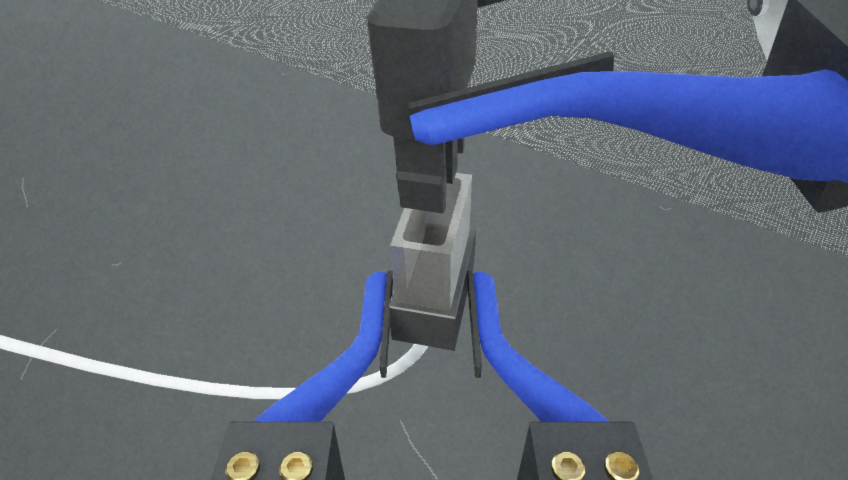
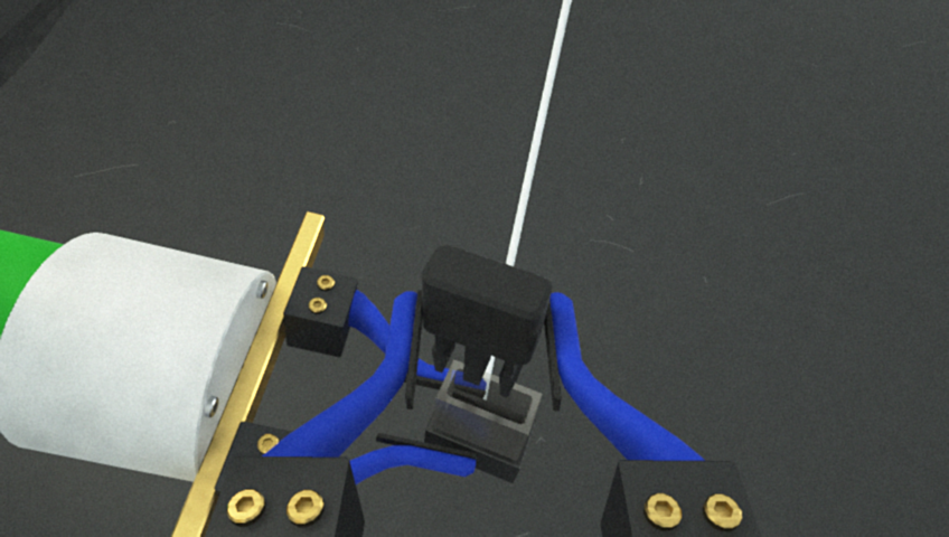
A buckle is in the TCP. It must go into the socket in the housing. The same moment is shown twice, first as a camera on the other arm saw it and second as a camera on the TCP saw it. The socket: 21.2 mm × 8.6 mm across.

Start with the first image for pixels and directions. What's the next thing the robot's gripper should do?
Tilt the buckle's tail end 3 deg away from the camera, pivoting on its tip. Shift the buckle 4.7 mm away from the camera. Then push it straight in.

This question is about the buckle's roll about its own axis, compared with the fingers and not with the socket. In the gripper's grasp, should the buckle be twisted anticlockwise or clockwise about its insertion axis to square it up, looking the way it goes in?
Anticlockwise

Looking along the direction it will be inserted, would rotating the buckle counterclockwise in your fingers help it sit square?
Yes

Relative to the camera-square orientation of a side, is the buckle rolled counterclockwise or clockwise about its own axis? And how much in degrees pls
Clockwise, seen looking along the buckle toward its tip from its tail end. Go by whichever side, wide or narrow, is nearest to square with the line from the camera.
Clockwise, 15 deg

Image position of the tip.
x=434, y=175

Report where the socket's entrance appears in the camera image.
x=433, y=207

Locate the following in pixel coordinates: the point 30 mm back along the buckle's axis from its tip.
x=428, y=19

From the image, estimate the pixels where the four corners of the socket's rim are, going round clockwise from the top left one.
x=425, y=173, x=462, y=178, x=443, y=246, x=400, y=240

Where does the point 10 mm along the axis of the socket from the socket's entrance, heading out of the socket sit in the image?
x=433, y=169

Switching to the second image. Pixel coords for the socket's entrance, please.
x=489, y=395

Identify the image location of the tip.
x=476, y=370

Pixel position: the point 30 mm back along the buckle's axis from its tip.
x=485, y=295

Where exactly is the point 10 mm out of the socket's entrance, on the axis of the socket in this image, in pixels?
x=494, y=377

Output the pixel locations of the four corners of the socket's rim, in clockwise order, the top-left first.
x=457, y=367, x=534, y=396, x=523, y=426, x=444, y=394

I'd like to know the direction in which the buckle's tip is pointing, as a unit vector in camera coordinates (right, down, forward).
[-0.06, 0.62, 0.78]

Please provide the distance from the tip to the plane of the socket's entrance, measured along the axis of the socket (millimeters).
12.3 mm

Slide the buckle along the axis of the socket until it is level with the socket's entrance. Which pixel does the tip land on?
x=471, y=393

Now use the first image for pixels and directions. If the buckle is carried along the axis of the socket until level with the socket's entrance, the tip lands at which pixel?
x=434, y=223

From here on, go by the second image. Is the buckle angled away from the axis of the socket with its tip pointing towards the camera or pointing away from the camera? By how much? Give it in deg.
Towards, 1 deg

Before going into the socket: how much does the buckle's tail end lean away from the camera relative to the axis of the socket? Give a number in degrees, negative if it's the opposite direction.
+1

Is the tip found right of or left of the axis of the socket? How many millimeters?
Left, 4.6 mm

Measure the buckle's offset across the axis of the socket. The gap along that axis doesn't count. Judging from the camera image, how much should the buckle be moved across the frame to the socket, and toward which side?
4.6 mm toward the right
